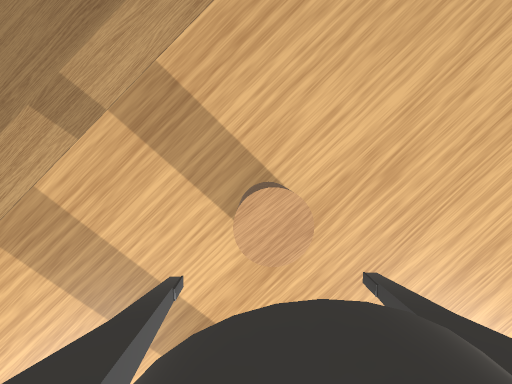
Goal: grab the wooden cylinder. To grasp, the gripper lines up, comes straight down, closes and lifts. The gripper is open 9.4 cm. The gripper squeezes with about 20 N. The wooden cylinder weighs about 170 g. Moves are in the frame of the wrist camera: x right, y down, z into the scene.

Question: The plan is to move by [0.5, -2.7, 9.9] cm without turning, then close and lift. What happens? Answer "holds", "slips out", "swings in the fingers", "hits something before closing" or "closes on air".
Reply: holds
